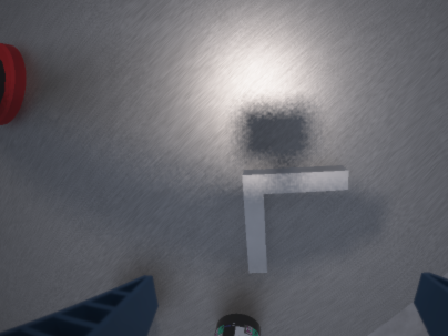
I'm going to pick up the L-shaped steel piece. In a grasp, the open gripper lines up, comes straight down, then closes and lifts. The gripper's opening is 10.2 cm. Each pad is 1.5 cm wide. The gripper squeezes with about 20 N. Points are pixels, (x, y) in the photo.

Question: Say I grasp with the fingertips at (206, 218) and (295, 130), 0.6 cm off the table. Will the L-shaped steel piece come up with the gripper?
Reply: No.
